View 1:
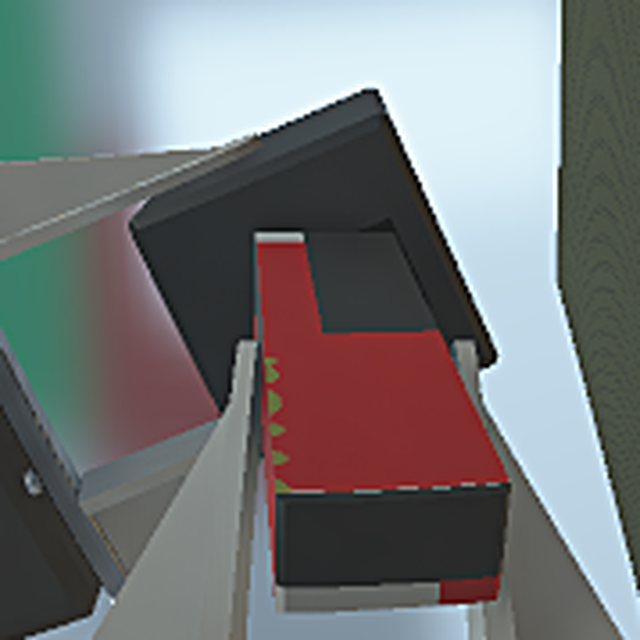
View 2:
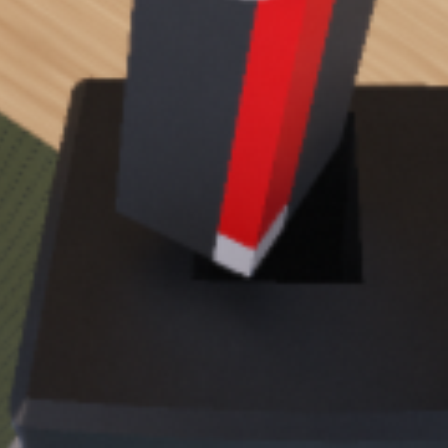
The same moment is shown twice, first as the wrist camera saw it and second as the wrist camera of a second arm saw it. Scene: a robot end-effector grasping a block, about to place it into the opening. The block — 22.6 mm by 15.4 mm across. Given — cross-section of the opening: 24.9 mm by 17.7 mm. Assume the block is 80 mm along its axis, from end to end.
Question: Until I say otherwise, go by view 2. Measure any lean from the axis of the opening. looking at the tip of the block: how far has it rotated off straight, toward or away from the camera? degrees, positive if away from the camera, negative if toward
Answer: -2°

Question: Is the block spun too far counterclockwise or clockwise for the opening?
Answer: Clockwise

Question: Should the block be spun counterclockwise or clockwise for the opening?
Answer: Counterclockwise

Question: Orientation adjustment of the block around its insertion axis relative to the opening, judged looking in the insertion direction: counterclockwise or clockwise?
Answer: counterclockwise

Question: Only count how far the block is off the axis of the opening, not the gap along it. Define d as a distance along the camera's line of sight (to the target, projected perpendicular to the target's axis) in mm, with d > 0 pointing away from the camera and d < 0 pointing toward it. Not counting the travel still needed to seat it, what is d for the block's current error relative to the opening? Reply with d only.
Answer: -1.4

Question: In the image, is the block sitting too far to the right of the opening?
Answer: No

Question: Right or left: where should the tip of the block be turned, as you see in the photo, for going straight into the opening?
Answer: right

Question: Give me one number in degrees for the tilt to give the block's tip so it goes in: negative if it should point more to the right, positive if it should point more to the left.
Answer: -7°

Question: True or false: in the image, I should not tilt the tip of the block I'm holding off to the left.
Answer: True
